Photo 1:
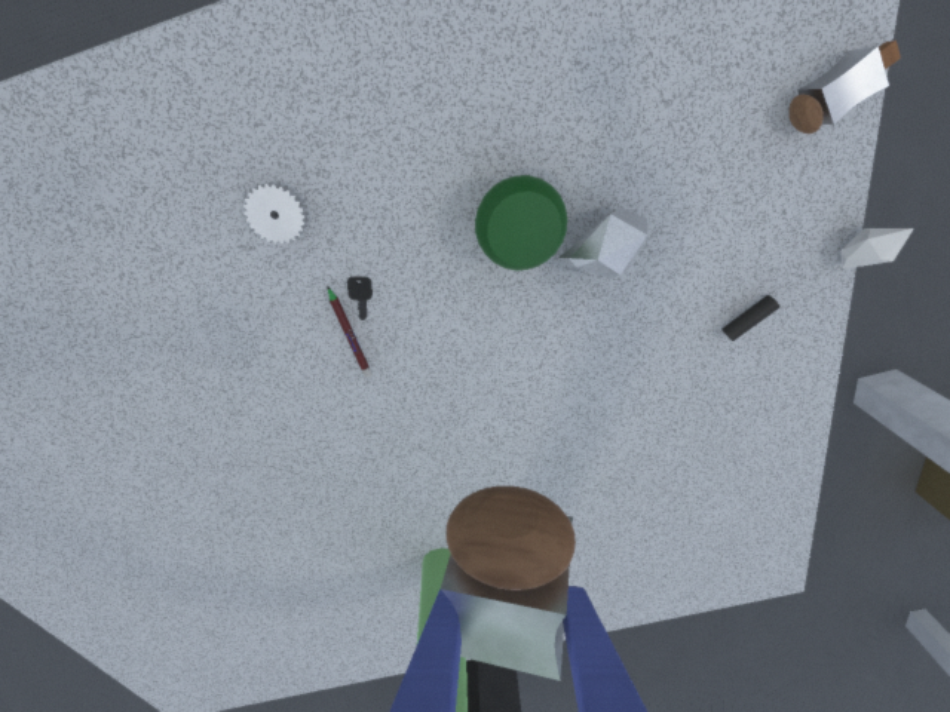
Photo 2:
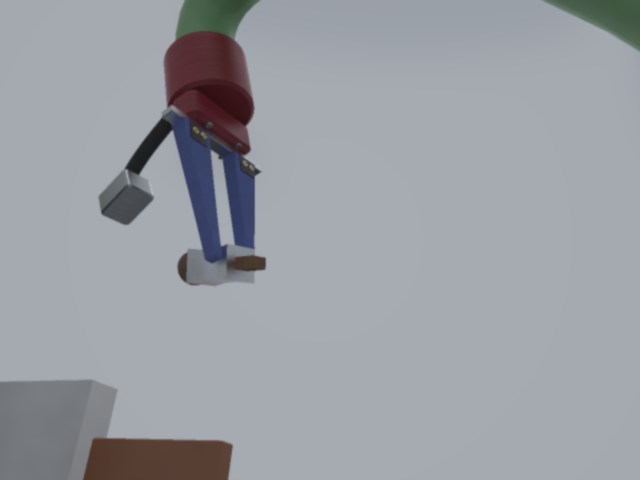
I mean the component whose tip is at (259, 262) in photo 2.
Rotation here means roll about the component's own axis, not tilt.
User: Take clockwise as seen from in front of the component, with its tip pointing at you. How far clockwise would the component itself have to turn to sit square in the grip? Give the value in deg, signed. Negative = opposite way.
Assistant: 12
